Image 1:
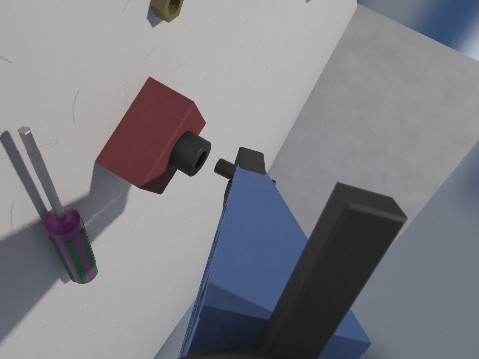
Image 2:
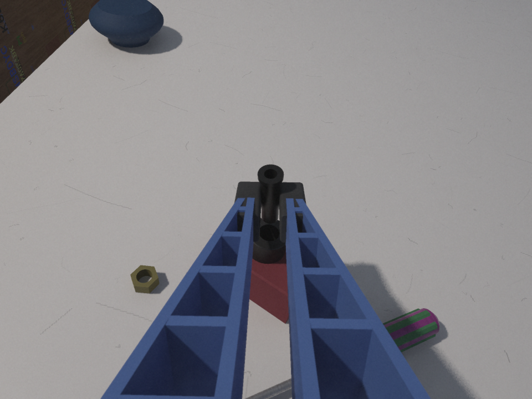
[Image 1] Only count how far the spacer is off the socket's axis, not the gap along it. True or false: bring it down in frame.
True
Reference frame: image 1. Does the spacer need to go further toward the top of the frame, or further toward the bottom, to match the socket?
Further toward the bottom
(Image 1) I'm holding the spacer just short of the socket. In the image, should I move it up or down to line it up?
down
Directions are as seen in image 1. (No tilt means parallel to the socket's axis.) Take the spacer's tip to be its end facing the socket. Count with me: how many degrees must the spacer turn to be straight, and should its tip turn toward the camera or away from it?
7 degrees, toward the camera.
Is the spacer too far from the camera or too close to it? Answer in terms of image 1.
Too far from the camera, by 2.3 mm.
